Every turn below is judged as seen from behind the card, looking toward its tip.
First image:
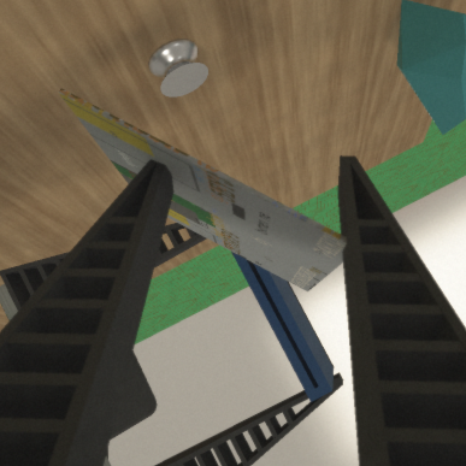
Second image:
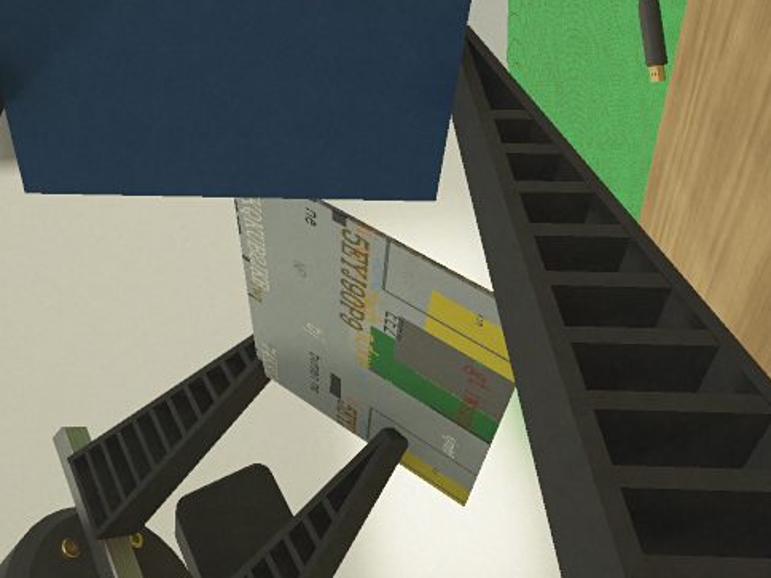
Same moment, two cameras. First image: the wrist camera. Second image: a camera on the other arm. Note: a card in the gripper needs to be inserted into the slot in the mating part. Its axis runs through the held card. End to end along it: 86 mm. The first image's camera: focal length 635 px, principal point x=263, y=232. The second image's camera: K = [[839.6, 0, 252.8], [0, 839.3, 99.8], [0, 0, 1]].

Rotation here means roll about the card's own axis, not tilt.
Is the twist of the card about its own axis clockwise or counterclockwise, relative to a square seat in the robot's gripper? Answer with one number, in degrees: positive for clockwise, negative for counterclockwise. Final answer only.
+27

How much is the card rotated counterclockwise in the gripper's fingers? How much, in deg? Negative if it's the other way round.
-27

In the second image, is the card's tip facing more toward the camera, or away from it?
toward
